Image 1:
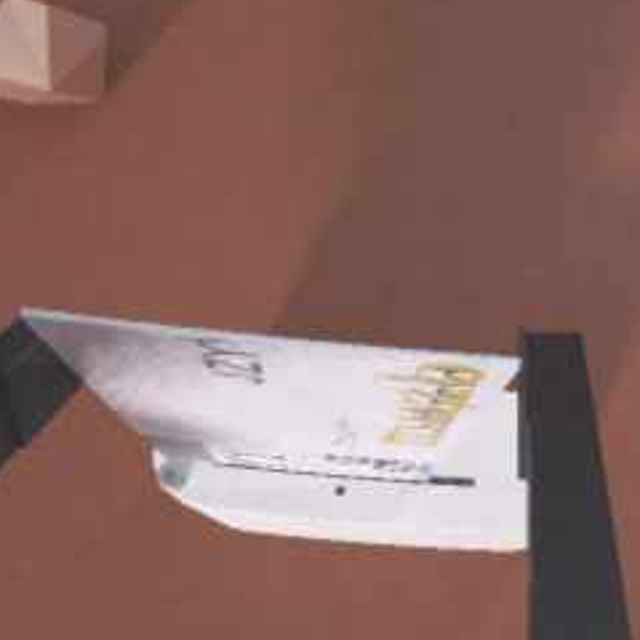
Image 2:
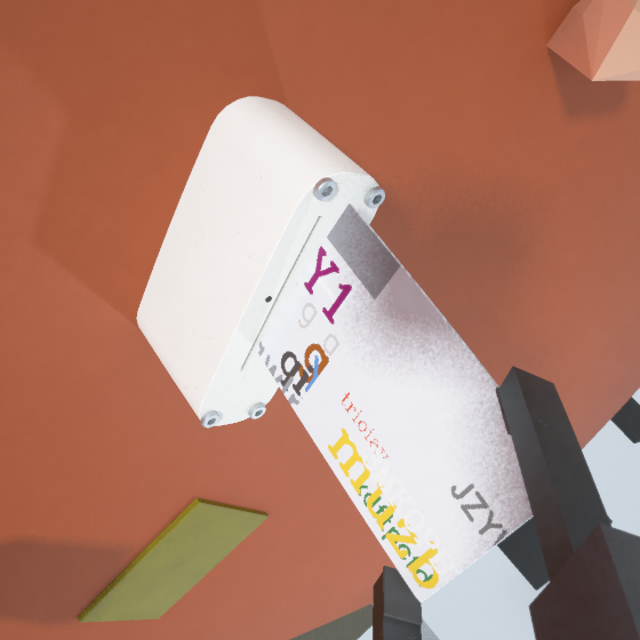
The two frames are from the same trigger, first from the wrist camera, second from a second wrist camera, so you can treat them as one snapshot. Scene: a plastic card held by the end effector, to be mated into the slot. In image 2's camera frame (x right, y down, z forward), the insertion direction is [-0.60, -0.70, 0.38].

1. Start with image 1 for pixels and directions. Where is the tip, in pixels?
(293, 468)
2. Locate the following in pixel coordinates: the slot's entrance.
(341, 473)
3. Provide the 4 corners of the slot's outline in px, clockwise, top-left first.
(215, 456), (473, 477), (472, 486), (214, 465)
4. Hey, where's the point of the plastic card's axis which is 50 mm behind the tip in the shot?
(280, 415)
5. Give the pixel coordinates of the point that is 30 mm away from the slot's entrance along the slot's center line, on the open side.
(325, 443)
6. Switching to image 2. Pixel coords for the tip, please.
(298, 280)
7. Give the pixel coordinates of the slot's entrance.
(278, 298)
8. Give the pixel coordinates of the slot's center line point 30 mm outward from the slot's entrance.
(340, 370)
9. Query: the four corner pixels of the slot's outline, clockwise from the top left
(318, 217), (323, 217), (245, 369), (240, 370)
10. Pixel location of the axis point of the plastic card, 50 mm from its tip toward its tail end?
(401, 426)
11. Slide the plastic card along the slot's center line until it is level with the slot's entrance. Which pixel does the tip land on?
(290, 271)
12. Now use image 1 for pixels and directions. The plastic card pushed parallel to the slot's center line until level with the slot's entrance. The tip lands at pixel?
(296, 472)
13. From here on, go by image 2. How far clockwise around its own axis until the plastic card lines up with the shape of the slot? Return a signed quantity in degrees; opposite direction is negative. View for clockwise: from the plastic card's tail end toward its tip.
1
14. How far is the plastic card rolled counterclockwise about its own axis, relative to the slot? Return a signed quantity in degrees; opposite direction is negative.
1
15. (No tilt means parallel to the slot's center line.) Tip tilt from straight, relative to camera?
3° toward the camera.
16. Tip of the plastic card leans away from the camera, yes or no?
No
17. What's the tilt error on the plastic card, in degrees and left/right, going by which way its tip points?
6° right
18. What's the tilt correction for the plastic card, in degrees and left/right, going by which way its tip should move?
6° left
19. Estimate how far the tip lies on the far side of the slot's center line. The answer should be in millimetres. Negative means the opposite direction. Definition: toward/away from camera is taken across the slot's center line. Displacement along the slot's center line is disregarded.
-5.7
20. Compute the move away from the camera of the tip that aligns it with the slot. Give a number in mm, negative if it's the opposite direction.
5.7
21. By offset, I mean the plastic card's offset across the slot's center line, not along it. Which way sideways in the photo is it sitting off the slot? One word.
right
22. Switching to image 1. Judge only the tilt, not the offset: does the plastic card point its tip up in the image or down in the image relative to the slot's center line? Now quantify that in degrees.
up, 1 deg
